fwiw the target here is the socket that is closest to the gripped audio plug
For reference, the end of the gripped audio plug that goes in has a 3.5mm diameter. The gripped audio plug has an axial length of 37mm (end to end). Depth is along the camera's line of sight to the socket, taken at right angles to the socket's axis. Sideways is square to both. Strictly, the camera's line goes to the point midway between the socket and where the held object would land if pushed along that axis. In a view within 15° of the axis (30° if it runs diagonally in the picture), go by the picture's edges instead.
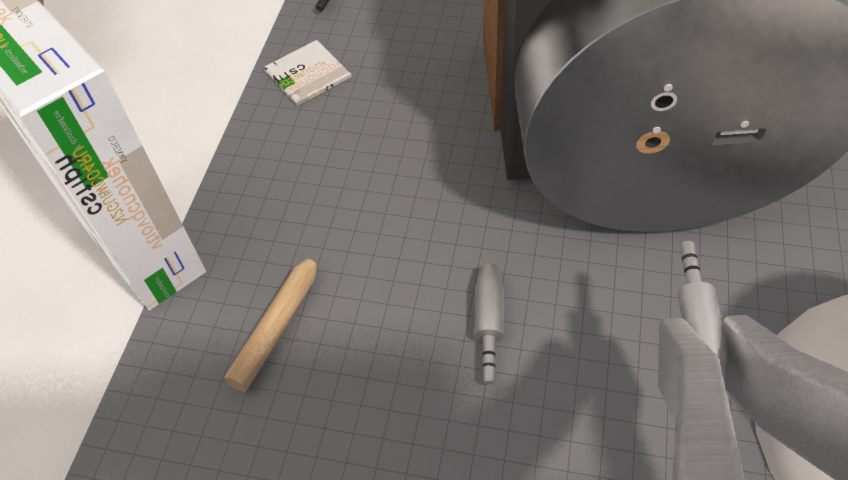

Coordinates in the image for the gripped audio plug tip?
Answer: [686, 243]

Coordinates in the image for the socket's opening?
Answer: [653, 142]

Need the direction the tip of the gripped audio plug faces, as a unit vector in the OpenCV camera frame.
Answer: [0.05, -0.78, 0.62]

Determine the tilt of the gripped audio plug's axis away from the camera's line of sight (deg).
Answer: 53.3°

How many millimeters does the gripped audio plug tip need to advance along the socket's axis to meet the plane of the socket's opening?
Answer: 32 mm

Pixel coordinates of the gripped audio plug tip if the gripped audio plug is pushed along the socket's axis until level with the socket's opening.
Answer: [657, 142]

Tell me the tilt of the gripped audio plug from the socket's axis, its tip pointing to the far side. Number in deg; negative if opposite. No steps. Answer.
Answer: 4.8

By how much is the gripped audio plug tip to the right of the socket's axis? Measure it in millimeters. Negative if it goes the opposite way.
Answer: 1

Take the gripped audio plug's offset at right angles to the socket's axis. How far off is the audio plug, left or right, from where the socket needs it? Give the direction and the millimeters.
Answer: 1 mm right

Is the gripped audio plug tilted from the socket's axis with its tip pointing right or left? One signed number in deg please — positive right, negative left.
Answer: 3.7

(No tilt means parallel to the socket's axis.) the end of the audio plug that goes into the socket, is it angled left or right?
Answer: right
